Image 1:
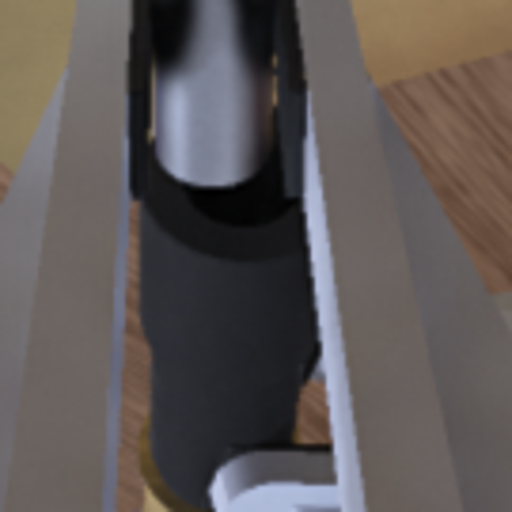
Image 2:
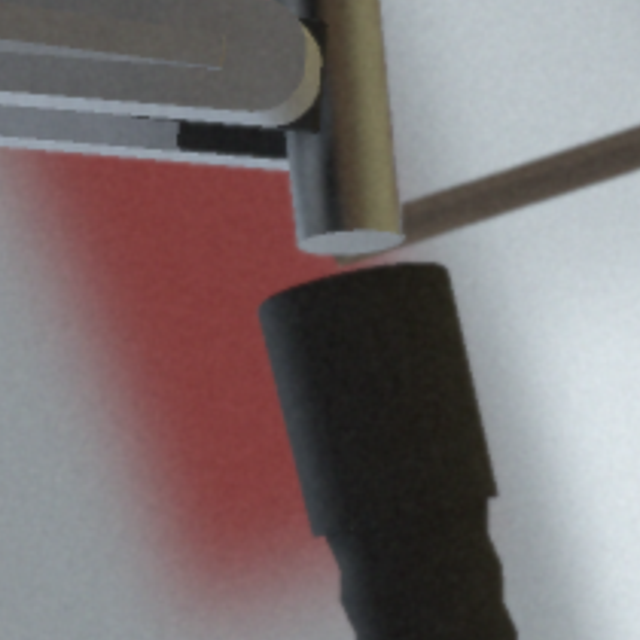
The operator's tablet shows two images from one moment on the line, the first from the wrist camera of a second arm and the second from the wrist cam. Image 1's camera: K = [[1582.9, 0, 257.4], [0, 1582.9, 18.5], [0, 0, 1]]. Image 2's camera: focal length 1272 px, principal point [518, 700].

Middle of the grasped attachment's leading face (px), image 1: [242, 177]
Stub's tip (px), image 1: [213, 143]
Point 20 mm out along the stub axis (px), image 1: [213, 281]
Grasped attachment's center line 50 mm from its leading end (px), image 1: [222, 424]
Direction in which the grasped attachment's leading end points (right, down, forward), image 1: [0.06, -0.67, -0.74]
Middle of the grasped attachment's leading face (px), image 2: [353, 288]
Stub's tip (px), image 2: [350, 243]
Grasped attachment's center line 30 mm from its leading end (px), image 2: [419, 575]
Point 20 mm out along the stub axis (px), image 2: [370, 437]
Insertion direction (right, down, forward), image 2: [-0.09, -0.99, -0.14]
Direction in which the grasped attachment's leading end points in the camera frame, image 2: [-0.22, -0.96, -0.16]
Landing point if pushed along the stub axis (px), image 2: [347, 237]
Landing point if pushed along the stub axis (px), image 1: [242, 139]
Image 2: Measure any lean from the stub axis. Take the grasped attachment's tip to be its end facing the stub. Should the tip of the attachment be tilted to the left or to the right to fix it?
The tip should be tilted to the right.
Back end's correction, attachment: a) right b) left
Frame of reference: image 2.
b
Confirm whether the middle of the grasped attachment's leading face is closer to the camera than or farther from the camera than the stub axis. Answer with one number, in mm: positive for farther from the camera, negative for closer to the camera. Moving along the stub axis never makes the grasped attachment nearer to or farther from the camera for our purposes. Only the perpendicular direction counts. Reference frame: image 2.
-2.9
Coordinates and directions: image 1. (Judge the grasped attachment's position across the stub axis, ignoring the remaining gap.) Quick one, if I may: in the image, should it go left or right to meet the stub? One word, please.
left
